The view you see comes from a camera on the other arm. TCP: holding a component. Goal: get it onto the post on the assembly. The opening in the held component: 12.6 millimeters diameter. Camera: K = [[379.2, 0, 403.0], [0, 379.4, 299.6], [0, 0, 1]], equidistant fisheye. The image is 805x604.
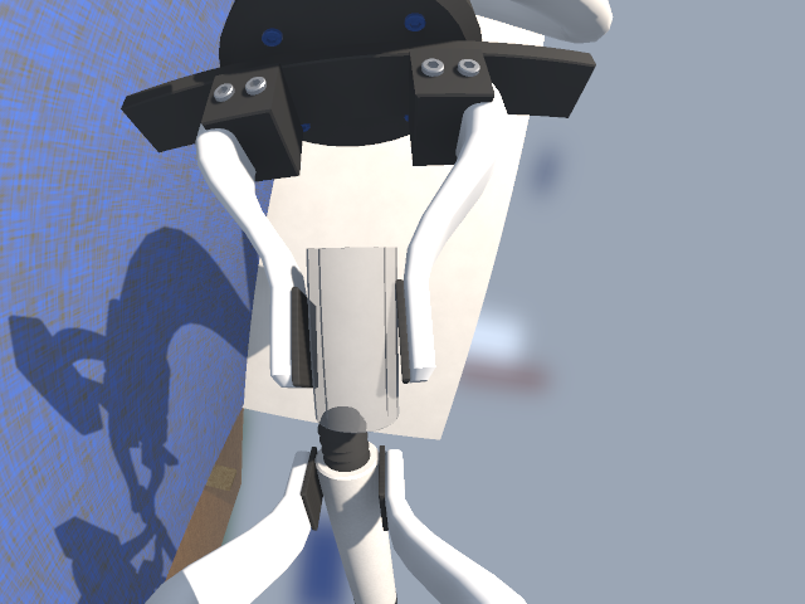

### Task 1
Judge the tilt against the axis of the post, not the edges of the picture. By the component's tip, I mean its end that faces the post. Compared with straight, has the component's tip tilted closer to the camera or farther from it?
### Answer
Closer to the camera.
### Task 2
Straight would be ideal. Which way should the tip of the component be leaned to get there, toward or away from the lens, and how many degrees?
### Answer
Away from the lens, 11°
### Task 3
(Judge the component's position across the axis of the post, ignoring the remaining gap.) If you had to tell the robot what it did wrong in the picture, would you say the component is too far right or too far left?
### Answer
I'd say it's too far right.
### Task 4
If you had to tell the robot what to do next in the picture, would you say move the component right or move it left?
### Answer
I'd say move it left.
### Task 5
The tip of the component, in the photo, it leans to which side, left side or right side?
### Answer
left
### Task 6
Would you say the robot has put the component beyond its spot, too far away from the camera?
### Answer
No
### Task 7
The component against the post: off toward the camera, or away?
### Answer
toward the camera
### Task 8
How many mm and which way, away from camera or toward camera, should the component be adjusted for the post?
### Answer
11 mm away from the camera.
